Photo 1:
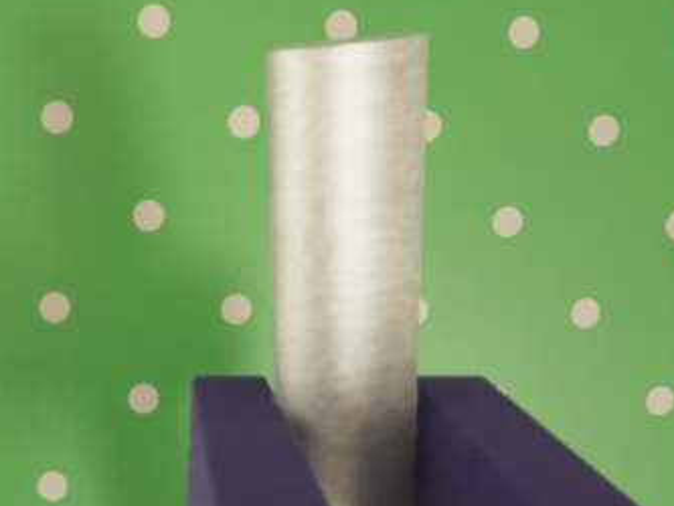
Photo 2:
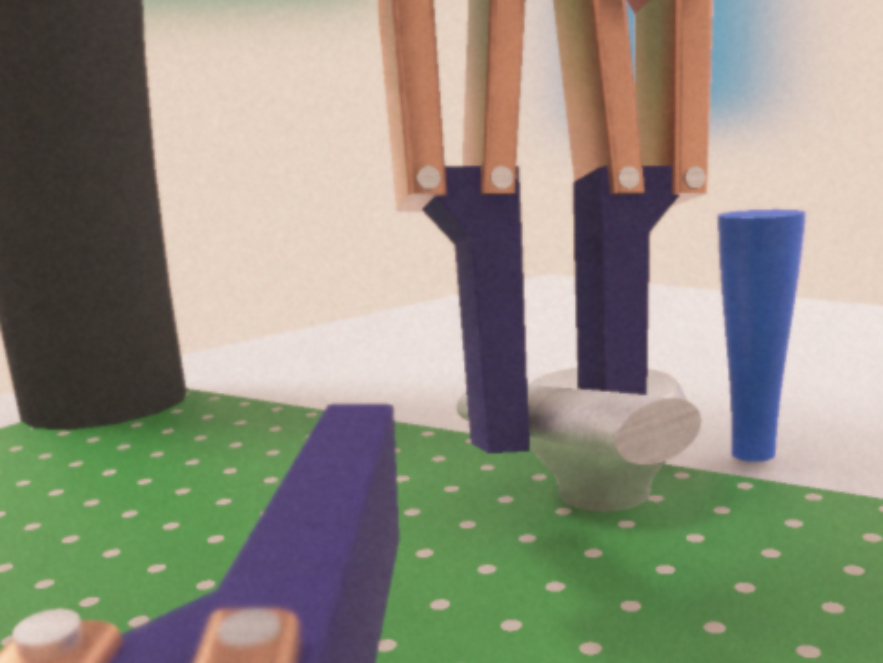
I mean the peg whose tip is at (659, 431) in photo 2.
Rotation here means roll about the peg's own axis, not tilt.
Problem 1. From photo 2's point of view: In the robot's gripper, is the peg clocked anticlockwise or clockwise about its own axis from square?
Anticlockwise

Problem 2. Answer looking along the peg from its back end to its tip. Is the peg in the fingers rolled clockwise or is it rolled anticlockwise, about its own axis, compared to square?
Clockwise

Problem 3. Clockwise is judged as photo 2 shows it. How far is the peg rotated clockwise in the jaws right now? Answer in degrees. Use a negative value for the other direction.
-16

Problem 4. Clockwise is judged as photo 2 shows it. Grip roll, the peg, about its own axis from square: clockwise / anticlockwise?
Anticlockwise
